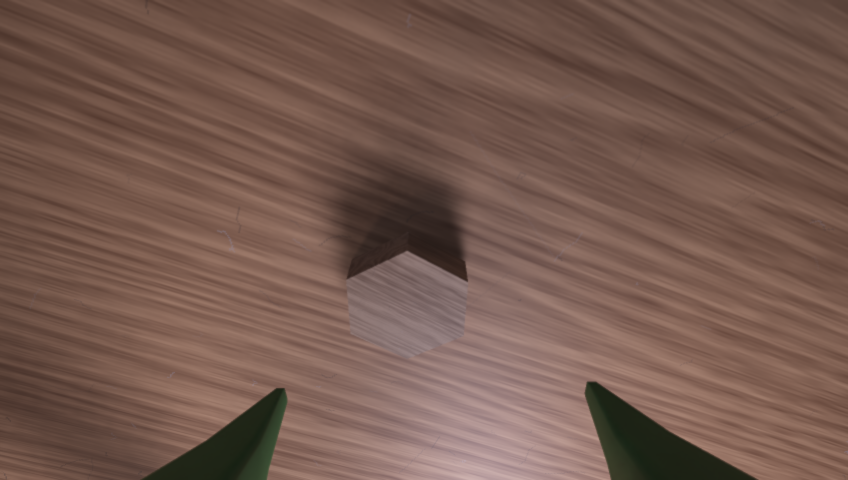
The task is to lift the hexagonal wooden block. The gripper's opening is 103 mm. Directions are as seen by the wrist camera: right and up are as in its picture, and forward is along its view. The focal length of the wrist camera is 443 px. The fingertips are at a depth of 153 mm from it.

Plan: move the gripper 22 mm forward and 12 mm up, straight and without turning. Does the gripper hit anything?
No.

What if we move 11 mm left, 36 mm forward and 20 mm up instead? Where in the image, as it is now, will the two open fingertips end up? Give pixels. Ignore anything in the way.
[287, 318] and [528, 311]

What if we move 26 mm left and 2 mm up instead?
[211, 388] and [509, 382]

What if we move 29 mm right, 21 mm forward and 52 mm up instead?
[377, 244] and [640, 236]
